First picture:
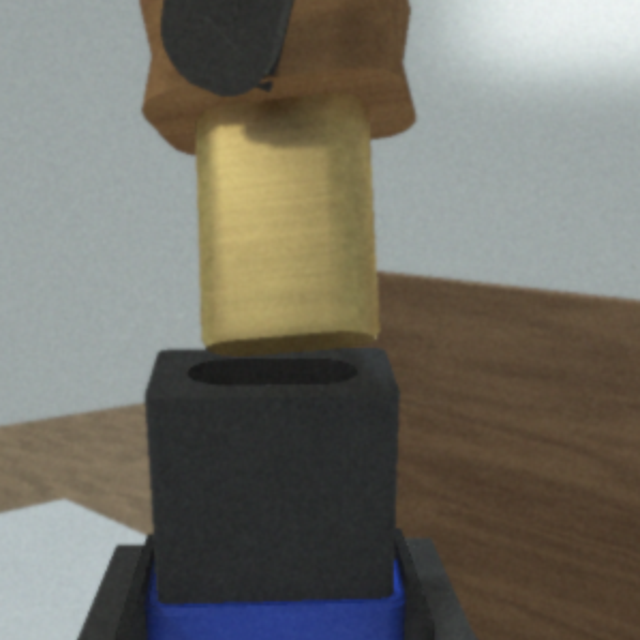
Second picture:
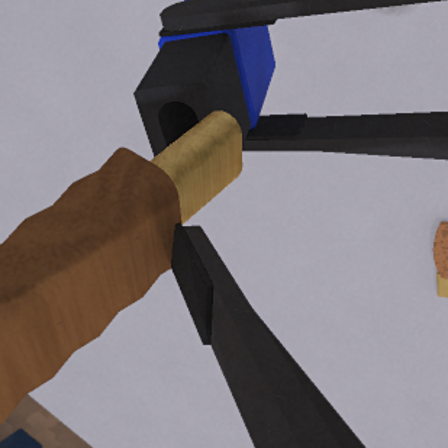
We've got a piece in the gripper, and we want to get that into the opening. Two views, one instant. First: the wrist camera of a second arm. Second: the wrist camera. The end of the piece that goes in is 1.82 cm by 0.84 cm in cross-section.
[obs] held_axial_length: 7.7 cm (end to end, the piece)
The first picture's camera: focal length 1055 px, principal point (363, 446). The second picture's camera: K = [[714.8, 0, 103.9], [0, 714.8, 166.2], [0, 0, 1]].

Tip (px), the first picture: (290, 344)
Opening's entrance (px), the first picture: (273, 371)
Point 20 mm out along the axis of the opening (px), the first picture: (270, 192)
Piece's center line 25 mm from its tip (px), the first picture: (281, 106)
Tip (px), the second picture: (227, 143)
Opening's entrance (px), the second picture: (183, 137)
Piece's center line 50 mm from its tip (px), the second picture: (53, 286)
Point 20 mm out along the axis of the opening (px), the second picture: (159, 188)
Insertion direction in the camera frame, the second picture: [0.33, -0.57, 0.75]
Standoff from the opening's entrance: 0.70 cm
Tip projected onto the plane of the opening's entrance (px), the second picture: (233, 126)
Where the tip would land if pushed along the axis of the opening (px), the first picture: (291, 409)

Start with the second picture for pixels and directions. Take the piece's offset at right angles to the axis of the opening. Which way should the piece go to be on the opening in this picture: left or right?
left

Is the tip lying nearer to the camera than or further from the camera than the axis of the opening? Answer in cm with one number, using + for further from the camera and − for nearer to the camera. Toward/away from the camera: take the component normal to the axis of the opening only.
-0.82

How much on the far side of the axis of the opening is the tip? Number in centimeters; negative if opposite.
-0.82

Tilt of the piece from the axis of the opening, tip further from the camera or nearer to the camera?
Nearer

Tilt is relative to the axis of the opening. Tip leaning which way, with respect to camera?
Toward the camera.

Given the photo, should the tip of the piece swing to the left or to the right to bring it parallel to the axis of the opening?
Left

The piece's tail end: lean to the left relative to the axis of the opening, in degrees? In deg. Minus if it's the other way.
24

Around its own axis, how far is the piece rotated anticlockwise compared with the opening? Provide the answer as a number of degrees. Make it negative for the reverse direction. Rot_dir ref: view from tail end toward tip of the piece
-15

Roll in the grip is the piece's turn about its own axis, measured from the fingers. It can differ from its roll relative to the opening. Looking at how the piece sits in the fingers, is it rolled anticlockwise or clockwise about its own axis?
Anticlockwise

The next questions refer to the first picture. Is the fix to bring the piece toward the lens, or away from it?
Away from the lens, 12.5 mm.

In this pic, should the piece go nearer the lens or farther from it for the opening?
Farther
